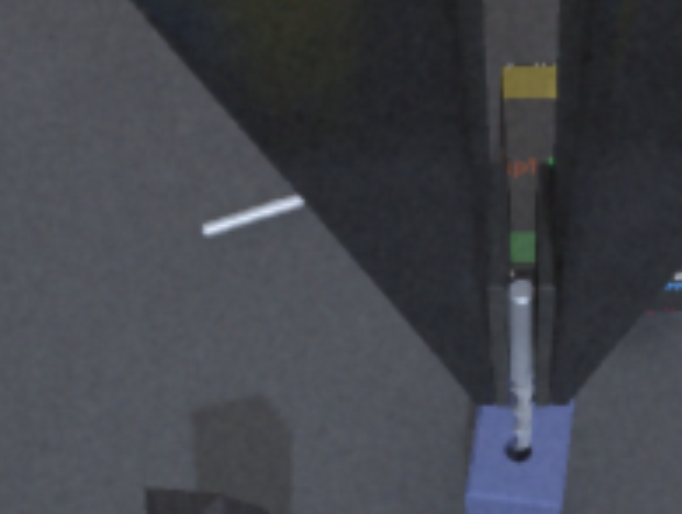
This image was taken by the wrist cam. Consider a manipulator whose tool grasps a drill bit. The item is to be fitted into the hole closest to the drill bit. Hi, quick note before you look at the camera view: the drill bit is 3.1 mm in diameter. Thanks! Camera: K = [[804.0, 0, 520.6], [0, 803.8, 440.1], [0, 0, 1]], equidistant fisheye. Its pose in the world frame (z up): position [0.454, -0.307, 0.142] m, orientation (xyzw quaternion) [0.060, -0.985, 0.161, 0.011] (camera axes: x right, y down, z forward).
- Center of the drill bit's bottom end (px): [521, 445]
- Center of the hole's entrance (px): [518, 449]
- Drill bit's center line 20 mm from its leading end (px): [521, 396]
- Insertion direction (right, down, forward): [-0.04, 0.32, 0.95]
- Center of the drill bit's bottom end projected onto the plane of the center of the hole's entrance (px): [521, 445]
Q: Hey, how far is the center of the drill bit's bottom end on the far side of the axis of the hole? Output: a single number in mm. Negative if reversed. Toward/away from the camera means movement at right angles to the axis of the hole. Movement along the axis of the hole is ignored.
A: 0.6
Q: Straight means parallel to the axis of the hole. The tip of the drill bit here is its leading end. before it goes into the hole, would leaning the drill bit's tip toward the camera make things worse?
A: yes
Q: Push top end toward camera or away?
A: toward
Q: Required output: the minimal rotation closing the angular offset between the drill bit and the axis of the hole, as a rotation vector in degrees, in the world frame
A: [-2, -3, 0]
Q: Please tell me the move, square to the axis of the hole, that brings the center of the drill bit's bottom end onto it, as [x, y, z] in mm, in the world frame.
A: [0.5, 0.6, 0.0]
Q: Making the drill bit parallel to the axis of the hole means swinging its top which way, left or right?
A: Right
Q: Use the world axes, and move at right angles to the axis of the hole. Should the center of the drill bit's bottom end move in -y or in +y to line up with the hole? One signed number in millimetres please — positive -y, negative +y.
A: -0.6
